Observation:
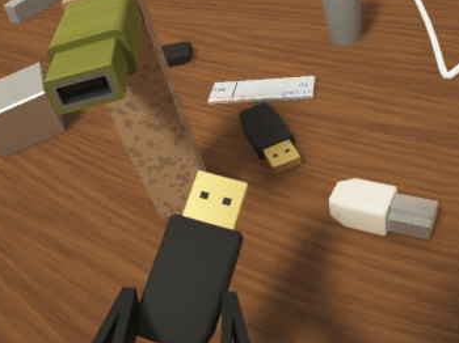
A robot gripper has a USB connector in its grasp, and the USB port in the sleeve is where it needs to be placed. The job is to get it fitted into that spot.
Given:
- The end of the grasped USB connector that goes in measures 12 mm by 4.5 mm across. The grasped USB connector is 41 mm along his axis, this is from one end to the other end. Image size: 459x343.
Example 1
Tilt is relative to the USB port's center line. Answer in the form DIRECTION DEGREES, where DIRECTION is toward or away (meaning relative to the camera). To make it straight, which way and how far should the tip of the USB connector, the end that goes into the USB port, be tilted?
away 28

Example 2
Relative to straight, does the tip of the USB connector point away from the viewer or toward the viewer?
toward

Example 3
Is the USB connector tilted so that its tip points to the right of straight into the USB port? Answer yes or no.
yes

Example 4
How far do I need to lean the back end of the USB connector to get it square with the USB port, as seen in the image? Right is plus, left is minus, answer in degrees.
20°

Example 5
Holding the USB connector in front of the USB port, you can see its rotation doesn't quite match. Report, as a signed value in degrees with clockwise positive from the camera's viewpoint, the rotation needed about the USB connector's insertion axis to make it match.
-13 degrees

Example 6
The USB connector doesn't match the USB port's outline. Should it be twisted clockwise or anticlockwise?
anticlockwise

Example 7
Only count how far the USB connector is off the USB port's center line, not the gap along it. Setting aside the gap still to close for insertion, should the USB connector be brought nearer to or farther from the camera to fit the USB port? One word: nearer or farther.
nearer

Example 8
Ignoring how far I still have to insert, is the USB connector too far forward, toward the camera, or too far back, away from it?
It's too far back.

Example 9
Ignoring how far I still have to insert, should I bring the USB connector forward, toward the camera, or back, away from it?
I should bring it forward.

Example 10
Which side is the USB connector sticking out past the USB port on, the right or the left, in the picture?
right
